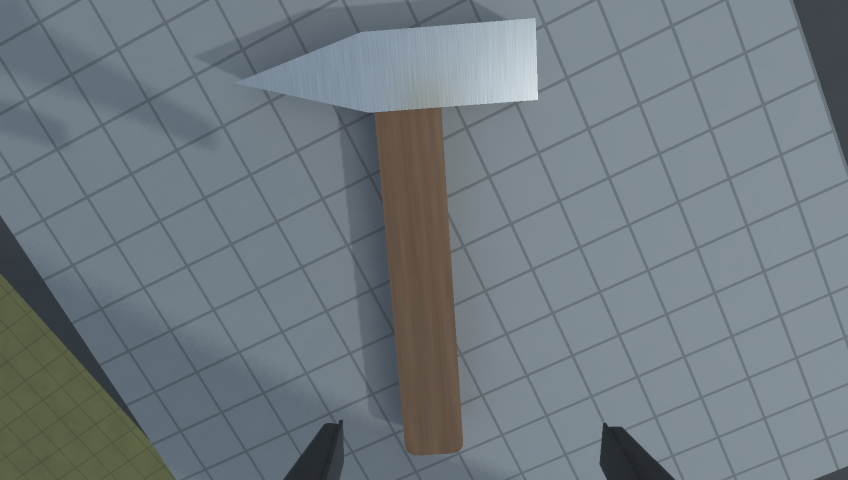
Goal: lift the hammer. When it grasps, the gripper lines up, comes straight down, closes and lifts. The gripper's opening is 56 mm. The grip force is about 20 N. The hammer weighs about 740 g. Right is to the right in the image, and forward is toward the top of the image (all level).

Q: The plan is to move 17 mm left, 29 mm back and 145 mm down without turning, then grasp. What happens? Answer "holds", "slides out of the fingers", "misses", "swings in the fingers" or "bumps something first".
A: swings in the fingers
